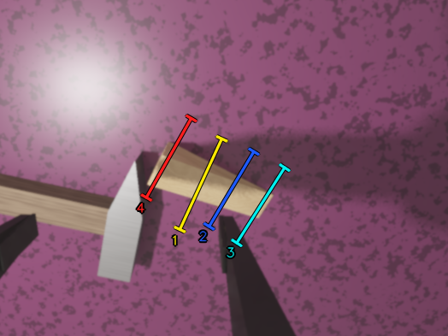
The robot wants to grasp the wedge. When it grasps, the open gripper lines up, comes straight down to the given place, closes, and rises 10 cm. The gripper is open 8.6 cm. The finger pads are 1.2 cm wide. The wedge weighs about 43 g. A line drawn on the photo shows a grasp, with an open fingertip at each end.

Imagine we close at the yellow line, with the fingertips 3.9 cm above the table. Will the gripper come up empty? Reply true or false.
true
